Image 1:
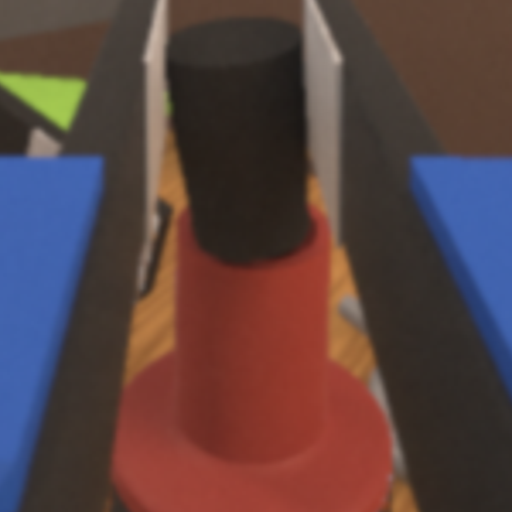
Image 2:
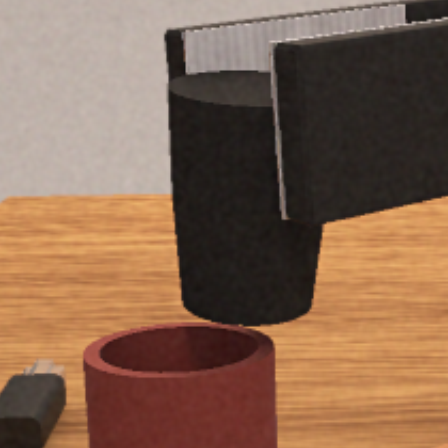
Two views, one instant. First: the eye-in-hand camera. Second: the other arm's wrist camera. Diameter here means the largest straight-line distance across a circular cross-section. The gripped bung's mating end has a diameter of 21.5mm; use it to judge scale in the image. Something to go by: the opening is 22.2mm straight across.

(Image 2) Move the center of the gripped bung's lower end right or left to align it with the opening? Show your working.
Lower end at x=247, y=301, opening at x=179, y=348
Gap along the axis ≈ 5.1 mm
Pushed straight in, it lands at x=248, y=336
Its miss has a component of 69.7 px right
Scale that way ≈ 7.11 px/mm
Offset = 69.7 / 7.11 = 9.8 mm
=> Left
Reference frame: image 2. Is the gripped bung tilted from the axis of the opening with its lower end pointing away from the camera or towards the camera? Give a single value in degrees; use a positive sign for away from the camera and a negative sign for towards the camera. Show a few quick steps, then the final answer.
If it were straight, the gripped bung would be seen about 75° from end-on
It's seen about 69° from end-on
Its top leans 75 - 69 = 6° towards the camera, so its lower end points away from the camera
=> 6
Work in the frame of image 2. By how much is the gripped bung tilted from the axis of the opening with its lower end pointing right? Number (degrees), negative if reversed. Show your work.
Lower end at x=247, y=301
30 mm back along its center line: x=252, y=93
If it were straight, that would be at x=239, y=89
The difference has a component of 11.9 px right
At about 7.4 px/mm, that's 11.9 / 7.4 = 1.6 mm
Its top leans asin(1.6 / 30) = 3° that way, so its lower end points left
=> -3
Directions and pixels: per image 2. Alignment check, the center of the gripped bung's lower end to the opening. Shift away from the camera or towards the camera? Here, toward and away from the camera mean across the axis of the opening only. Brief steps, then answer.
Image 2: lower end at x=247, y=301, opening at x=179, y=348
Image 1: lower end at x=252, y=229, opening at x=253, y=225
Let g be the gap along the axis, d the offset away from image 2's camera, and s the offset to the right in image 2
s ≈ 9.8 mm
In image 2 it looks 6.1 mm out along the axis: 0.96 g + 0.29 d - 0.01 s = 6.1
In image 1 it looks -0.2 mm across the axis (right is positive): 0.91 d - 0.42 s = -0.2
Solving: g = 5.2 mm, d = 4.3 mm
=> Towards
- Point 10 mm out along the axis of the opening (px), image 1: x=254, y=167
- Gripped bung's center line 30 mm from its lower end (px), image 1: x=231, y=44
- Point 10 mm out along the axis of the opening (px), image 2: x=175, y=278
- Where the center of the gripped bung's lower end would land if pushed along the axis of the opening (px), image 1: x=251, y=260
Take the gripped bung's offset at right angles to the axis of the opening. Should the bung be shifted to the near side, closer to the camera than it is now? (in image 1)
No
